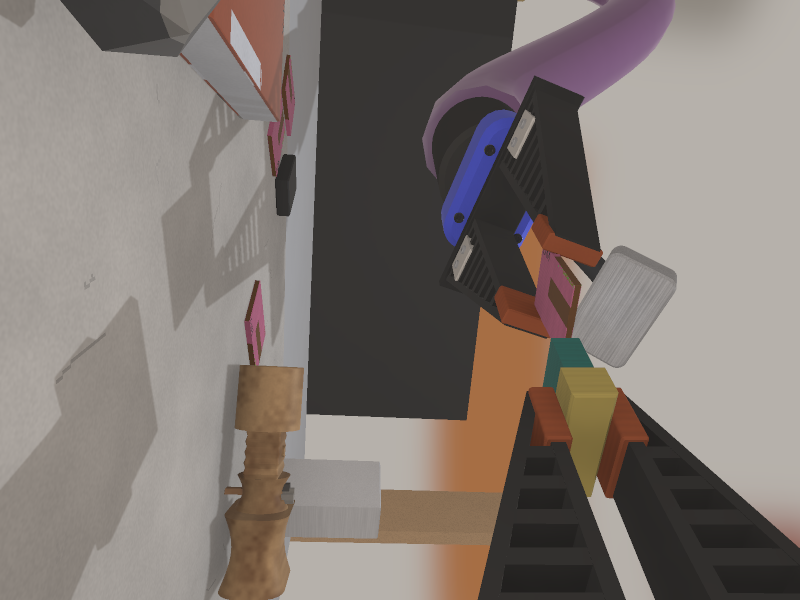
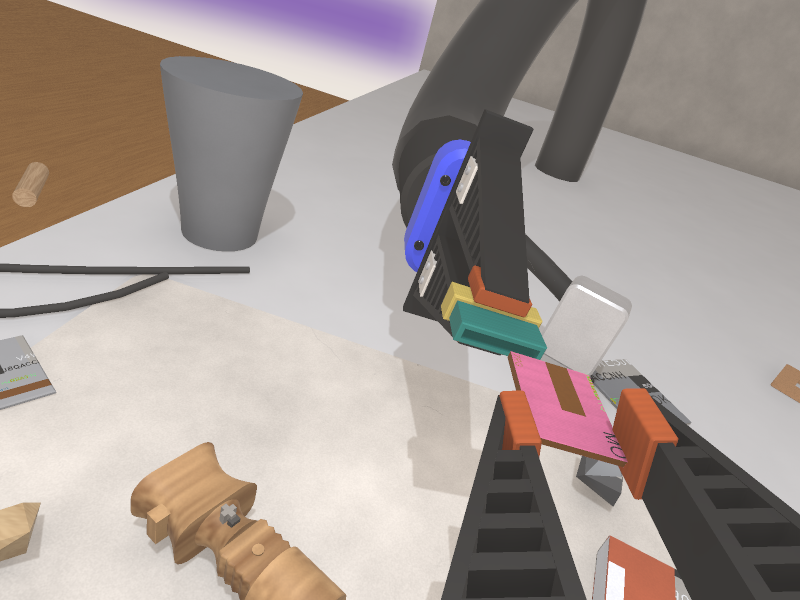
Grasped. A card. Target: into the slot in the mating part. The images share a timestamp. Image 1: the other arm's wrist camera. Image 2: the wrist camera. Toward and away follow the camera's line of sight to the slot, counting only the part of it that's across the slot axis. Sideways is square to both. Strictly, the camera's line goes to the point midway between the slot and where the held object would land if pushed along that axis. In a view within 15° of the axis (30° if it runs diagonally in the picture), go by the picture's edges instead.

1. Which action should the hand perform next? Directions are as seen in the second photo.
Tilt the card's tail end 2 degrees right, pivoting on its leading end. Move the card 11 mm left. Then slide it straight in.
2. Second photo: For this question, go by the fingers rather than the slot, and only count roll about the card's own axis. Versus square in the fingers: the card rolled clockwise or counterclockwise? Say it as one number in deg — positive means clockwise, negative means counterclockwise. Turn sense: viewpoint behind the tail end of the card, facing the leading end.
20
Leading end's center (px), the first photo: (571, 323)
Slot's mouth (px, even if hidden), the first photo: (556, 382)
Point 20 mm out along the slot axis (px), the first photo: (539, 340)
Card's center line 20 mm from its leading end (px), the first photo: (551, 290)
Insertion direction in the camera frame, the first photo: [0.00, 0.50, -0.87]
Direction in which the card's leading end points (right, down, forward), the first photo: [0.03, 0.47, -0.88]
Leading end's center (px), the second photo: (548, 365)
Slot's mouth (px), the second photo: (500, 344)
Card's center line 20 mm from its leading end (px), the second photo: (566, 415)
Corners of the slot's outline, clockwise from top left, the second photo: (465, 328), (540, 351), (535, 360), (460, 337)
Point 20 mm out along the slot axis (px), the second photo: (513, 384)
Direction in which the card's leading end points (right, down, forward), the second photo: [0.02, -0.50, 0.86]
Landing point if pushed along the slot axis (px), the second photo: (533, 332)
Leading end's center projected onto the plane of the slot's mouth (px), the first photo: (589, 359)
